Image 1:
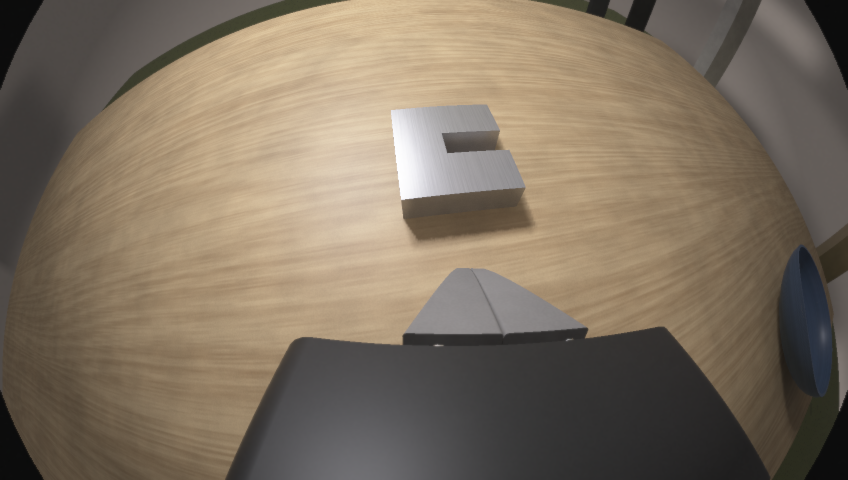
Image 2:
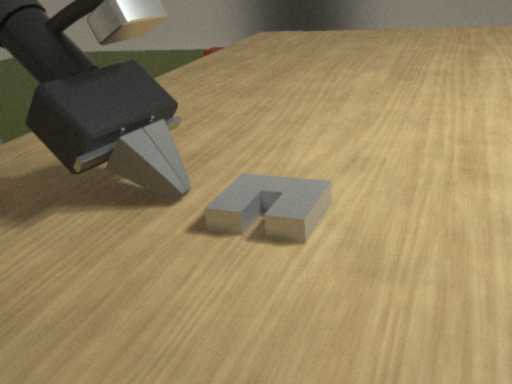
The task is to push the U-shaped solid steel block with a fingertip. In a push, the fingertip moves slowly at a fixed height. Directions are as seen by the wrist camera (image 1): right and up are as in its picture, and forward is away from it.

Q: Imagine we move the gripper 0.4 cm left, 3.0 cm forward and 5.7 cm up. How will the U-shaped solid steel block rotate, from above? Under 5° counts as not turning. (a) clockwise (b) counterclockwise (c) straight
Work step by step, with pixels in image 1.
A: The push goes from (468, 277) to (453, 172).
In image 1, it goes mostly up.
The center of mass is at (447, 153).
The push's line passes through the center of mass.
Pushing up, through the center of mass, slides it with almost no turn.
Answer: c
